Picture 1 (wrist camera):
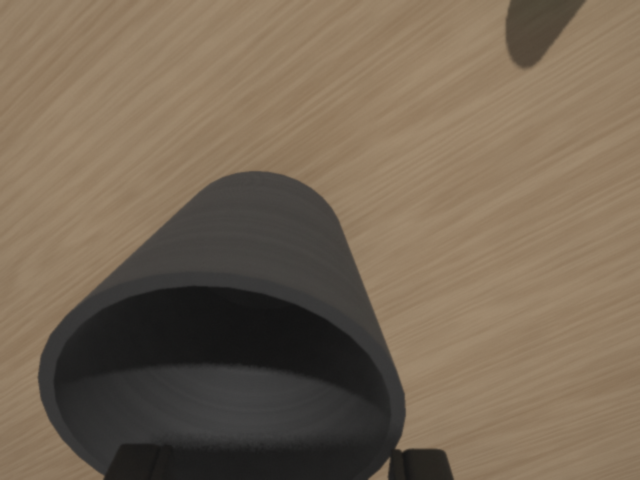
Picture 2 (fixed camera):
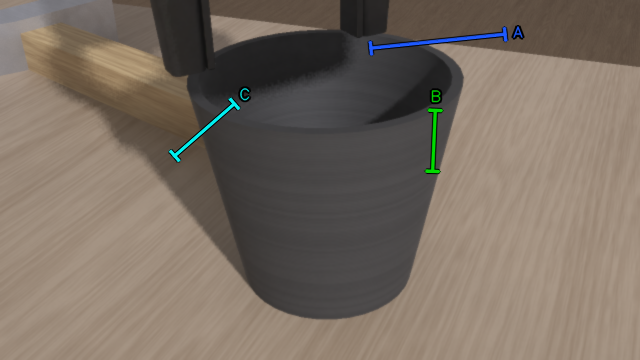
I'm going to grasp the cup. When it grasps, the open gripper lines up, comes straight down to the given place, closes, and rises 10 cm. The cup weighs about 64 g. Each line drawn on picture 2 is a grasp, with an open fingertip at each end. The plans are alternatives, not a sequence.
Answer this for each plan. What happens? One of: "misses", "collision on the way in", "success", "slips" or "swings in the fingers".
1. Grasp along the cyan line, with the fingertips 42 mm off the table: misses
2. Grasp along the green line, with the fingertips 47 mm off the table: collision on the way in
